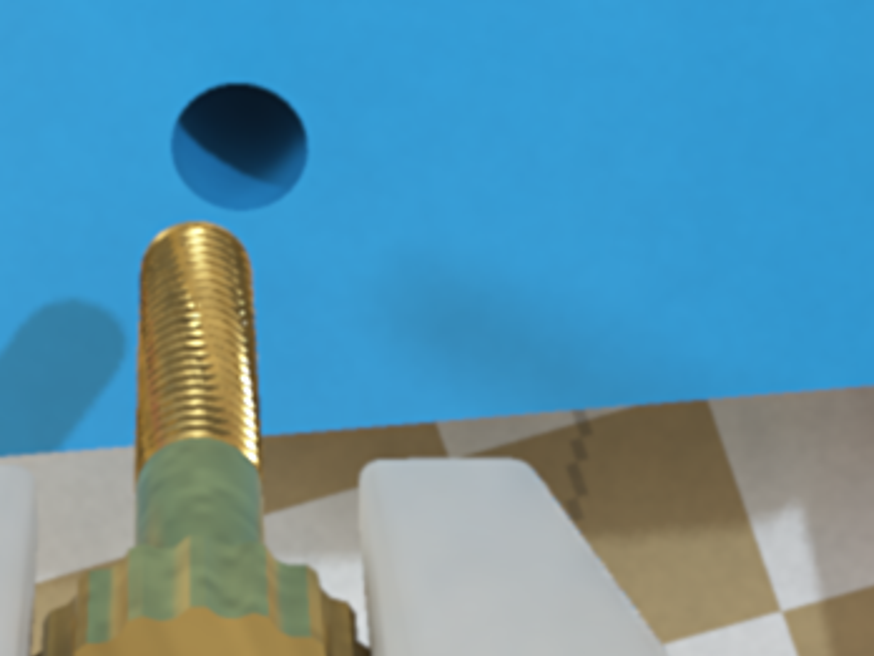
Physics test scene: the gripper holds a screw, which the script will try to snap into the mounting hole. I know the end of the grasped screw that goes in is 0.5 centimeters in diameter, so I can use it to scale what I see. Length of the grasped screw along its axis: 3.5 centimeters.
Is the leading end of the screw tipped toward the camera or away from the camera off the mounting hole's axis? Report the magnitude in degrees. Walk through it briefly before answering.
If it were straight, the screw would be seen about 24° from end-on
It's seen about 27° from end-on
Its tail end leans 27 - 24 = 3° away from the camera, so its leading end points toward the camera
Answer: toward, 3 degrees
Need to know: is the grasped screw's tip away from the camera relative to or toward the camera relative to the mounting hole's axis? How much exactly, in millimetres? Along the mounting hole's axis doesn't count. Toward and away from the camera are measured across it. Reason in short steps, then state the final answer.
Leading end at (195, 269), mounting hole at (239, 147)
Gap along the axis ≈ 8.8 mm
Pushed straight in, it lands at (208, 190)
Its miss has a component of 47.3 px away from the camera
Scale that way ≈ 20.3 px/mm
Offset = 47.3 / 20.3 = 2.3 mm
Answer: away, 2.3 mm
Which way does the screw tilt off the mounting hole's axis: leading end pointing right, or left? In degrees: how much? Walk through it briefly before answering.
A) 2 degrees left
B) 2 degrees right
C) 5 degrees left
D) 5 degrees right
Leading end at (195, 269)
20 mm back along its center line: (199, 516)
If it were straight, that would be at (161, 489)
The difference has a component of 41.6 px right
At about 26.73 px/mm, that's 41.6 / 26.73 = 1.6 mm
Its tail end leans asin(1.6 / 20) = 5° that way, so its leading end points left
Answer: C
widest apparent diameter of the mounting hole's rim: 137 px
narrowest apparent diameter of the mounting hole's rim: 127 px
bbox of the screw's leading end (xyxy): [140, 219, 251, 318]
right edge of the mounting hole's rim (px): (307, 157)
